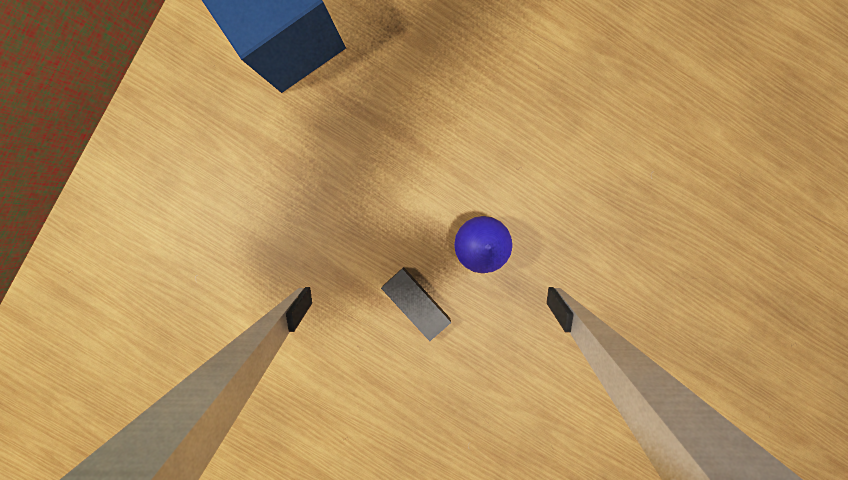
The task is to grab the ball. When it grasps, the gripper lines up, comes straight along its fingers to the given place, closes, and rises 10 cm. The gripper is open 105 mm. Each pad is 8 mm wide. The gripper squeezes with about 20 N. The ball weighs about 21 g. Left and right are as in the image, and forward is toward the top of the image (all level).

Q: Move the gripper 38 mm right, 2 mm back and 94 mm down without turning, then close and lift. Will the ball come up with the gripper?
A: No
